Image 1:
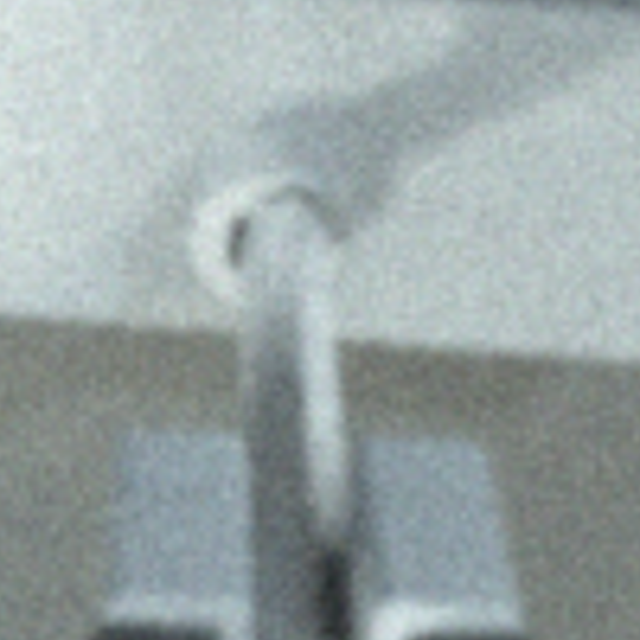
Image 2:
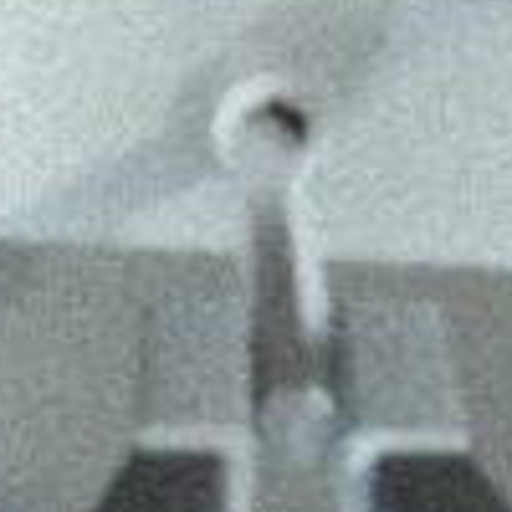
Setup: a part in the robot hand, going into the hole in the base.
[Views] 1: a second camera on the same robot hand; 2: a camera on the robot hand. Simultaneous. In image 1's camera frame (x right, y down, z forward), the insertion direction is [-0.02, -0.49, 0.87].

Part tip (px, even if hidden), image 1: x=282, y=233
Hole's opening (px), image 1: x=269, y=246
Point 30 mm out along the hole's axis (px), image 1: x=280, y=415
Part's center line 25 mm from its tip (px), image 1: x=288, y=383
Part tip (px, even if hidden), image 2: x=264, y=146
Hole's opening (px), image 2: x=274, y=131
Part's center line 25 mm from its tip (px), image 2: x=275, y=237
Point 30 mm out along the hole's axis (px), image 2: x=285, y=255
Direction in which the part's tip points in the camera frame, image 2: [-0.03, -0.42, 0.91]
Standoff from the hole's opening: 0.6 mm
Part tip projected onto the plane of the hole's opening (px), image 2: x=264, y=144
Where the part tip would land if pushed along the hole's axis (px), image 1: x=281, y=230
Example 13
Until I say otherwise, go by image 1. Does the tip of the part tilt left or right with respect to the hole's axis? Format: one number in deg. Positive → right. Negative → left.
1
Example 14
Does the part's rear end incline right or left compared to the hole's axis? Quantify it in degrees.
1 degree left
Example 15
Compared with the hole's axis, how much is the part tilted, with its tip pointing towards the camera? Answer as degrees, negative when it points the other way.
3
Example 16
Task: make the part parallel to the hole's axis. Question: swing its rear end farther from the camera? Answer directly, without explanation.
No
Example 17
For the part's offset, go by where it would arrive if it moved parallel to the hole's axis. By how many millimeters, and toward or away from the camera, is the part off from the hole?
1.4 mm toward the camera.
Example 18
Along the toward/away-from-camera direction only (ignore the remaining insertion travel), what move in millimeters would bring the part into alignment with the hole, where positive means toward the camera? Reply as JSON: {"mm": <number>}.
{"mm": -1.4}
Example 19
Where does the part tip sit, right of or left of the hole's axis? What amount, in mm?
1.1 mm right
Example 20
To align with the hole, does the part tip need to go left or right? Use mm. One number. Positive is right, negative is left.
-1.1
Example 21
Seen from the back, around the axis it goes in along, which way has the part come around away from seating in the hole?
Clockwise
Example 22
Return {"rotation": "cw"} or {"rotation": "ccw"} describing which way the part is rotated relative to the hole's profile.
{"rotation": "cw"}
